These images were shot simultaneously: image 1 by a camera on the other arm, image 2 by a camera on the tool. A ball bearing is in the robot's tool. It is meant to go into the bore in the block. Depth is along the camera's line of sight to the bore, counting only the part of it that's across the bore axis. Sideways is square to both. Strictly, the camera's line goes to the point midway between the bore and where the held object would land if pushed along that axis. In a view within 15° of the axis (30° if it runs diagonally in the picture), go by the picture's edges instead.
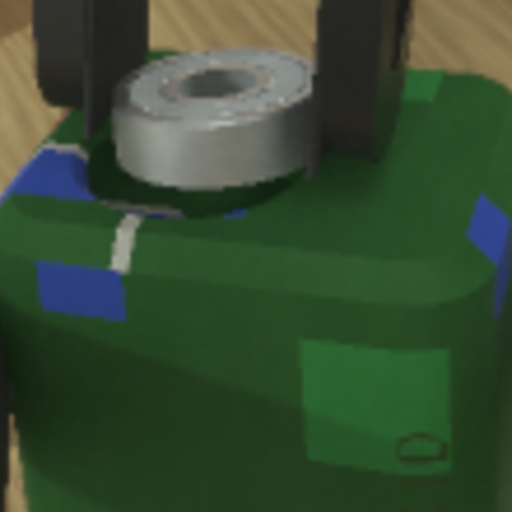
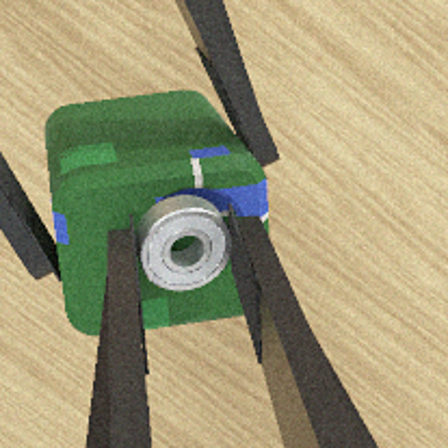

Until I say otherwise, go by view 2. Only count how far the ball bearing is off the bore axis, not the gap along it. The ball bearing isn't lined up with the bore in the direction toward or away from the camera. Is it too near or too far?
Too near
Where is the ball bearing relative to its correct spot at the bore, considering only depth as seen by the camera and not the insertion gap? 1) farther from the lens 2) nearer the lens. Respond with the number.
2
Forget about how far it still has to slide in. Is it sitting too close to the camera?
Yes
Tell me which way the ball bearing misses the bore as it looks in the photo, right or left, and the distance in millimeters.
Left, 2.9 millimeters
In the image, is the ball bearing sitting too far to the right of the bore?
No
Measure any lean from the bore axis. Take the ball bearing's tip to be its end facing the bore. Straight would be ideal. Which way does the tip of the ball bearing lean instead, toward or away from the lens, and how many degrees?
Toward the lens, 7°
